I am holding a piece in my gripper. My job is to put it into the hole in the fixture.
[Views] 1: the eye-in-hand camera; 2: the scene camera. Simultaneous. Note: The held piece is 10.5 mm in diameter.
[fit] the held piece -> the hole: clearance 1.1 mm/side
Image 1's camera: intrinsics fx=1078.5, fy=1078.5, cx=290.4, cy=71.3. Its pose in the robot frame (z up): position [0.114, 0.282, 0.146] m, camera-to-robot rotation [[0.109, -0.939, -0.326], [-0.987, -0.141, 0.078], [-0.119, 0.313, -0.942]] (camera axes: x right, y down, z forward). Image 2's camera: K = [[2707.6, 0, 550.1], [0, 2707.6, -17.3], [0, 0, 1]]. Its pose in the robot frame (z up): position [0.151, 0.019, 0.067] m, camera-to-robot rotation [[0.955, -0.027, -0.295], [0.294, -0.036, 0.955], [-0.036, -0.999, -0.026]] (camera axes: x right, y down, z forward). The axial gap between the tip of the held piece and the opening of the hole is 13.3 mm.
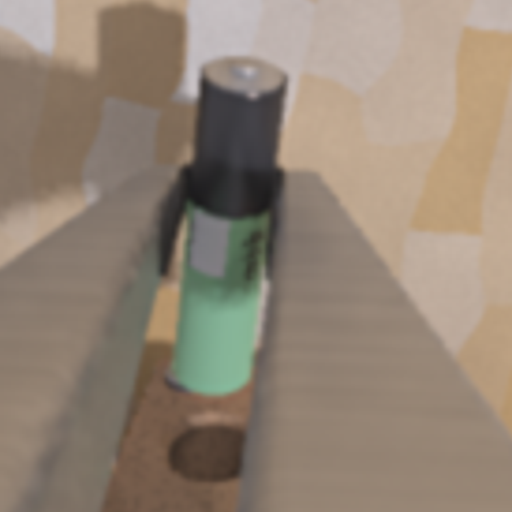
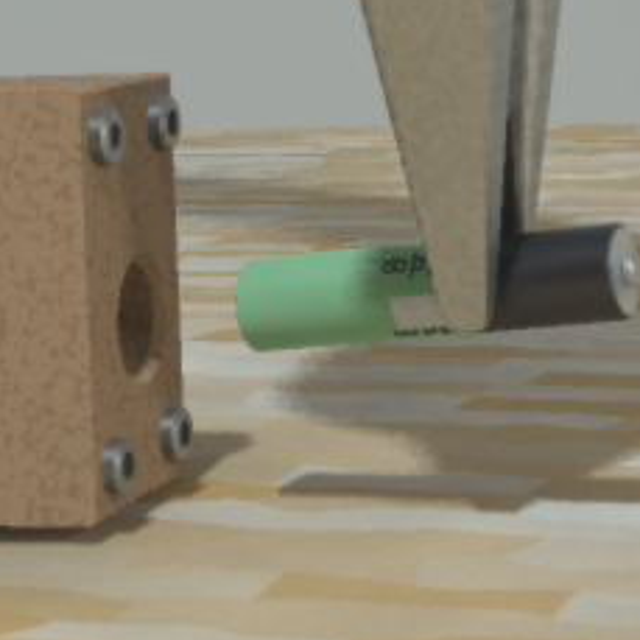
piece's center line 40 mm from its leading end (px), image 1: [241, 103]
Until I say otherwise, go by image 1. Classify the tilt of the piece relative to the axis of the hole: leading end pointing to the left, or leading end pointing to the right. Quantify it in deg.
left, 4.8 deg
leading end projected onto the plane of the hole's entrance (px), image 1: [211, 452]
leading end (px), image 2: [253, 305]
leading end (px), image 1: [211, 369]
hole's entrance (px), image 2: [142, 318]
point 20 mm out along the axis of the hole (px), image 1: [213, 320]
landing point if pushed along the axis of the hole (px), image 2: [141, 306]
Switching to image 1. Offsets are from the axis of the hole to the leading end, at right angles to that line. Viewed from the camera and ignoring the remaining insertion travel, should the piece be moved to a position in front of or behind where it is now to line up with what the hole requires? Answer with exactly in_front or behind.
behind
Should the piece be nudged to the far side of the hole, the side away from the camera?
Yes
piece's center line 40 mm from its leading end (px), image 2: [590, 274]
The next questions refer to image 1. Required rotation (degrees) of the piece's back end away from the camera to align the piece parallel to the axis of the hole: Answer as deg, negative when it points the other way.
6.5
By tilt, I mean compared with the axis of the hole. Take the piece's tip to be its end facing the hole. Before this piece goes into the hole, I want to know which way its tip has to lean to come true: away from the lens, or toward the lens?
Toward the lens
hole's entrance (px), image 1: [213, 446]
